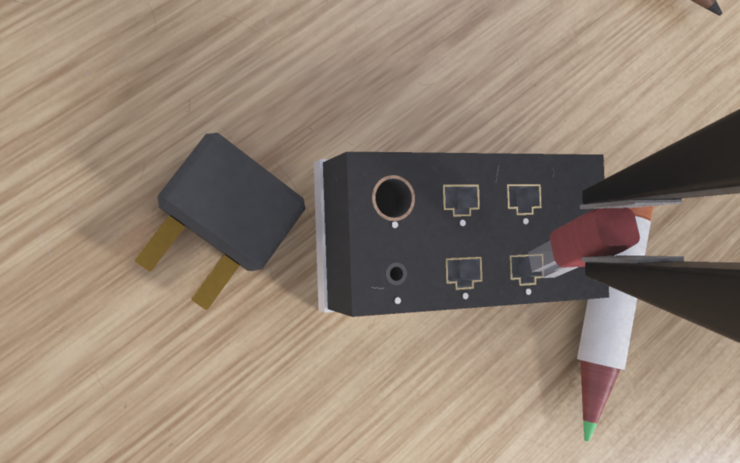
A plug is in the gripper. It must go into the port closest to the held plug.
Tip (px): (544, 261)
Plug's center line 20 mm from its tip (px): (580, 244)
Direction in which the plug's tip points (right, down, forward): [-0.31, 0.30, 0.90]
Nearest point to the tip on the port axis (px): (547, 267)
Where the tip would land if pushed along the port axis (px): (524, 260)
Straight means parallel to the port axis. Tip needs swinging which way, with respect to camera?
Toward the camera.
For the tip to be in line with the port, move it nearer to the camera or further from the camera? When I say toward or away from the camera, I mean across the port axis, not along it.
Further
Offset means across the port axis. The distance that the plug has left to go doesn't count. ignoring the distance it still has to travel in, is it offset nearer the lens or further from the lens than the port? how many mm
nearer the lens, 1 mm
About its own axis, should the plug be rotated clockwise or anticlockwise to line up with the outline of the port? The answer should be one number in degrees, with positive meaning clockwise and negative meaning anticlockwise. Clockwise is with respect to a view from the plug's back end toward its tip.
-0.1
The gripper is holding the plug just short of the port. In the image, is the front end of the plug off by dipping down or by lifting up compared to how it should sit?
down
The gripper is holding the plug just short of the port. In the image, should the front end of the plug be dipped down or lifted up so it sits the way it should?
up
